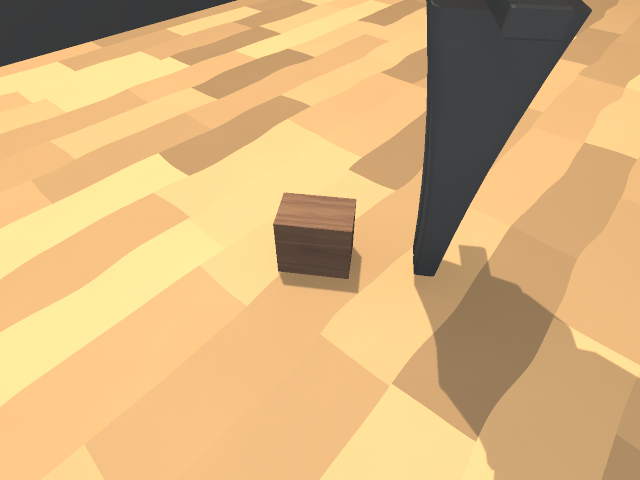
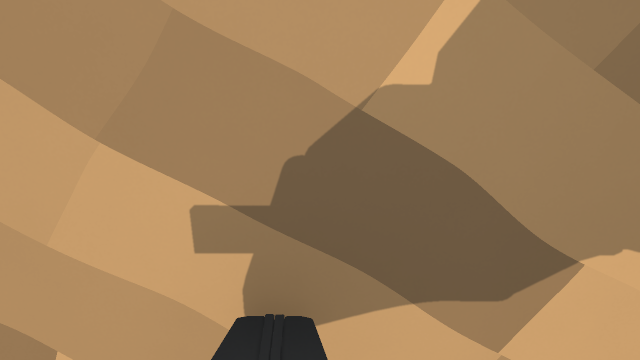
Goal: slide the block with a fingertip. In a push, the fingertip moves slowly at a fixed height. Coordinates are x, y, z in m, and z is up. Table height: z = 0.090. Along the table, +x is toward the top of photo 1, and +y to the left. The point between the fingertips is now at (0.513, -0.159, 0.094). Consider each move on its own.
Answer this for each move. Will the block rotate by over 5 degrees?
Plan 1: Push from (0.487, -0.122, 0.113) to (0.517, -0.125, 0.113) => Yes
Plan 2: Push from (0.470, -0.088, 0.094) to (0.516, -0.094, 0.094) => Yes
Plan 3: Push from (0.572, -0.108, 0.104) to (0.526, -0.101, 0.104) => Yes
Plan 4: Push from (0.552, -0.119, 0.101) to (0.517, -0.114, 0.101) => Yes
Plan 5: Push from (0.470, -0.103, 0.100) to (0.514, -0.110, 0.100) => No
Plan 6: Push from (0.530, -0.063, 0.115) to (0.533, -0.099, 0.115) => Yes
